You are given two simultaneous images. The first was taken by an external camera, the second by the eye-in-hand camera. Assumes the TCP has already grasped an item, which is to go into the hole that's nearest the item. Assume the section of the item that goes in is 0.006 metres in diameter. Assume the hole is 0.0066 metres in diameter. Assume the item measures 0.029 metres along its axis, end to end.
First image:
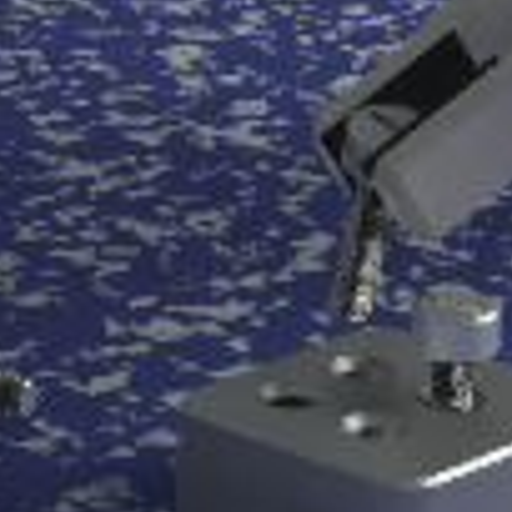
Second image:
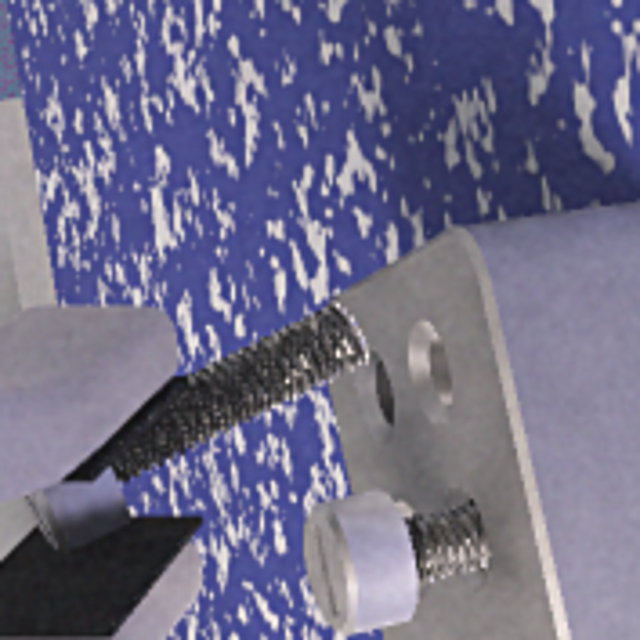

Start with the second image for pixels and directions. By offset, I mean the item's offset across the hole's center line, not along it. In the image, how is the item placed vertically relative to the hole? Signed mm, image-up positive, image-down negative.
+4.6 mm

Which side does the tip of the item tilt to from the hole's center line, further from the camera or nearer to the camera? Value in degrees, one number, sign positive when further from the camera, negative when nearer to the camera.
-4

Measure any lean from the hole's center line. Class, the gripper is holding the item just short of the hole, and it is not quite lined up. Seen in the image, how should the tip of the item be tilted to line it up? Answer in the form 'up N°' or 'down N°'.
down 17°

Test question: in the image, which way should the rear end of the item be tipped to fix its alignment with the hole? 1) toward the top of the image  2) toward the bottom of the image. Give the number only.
1
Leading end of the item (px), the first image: (350, 308)
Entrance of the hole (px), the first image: (365, 367)
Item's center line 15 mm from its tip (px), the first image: (372, 215)
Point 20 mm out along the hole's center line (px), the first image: (372, 223)
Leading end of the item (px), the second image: (351, 332)
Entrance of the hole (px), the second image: (429, 373)
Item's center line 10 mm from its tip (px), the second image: (243, 385)
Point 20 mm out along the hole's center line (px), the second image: (200, 414)
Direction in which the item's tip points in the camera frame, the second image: [0.78, -0.45, 0.44]
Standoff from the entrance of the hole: 6.7 mm
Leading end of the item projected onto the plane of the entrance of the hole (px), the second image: (425, 319)
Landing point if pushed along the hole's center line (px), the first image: (348, 356)
